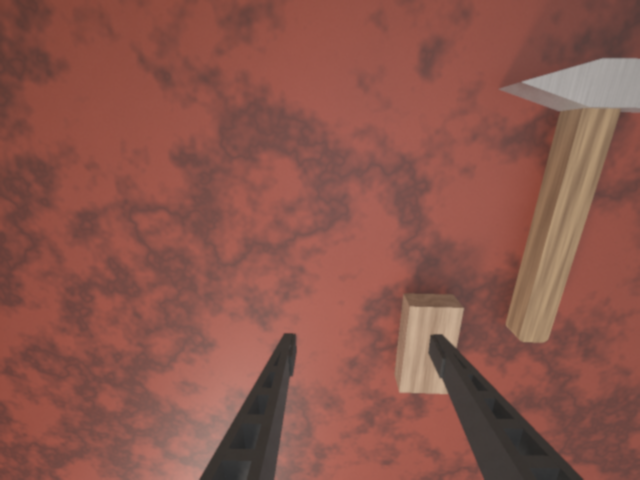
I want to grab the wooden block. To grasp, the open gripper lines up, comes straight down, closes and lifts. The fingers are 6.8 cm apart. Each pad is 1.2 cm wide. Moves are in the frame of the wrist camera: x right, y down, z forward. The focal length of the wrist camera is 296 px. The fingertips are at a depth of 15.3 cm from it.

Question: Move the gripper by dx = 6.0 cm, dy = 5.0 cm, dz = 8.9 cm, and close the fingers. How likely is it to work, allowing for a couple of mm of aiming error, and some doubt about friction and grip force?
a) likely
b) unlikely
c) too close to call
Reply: a

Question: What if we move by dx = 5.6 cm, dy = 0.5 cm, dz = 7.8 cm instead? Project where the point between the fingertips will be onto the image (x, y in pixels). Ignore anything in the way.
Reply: (419, 314)

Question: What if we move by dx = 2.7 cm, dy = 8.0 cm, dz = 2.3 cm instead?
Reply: (402, 464)

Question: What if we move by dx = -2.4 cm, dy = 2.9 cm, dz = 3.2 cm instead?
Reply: (316, 371)

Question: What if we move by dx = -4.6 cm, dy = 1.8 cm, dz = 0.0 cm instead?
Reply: (273, 377)
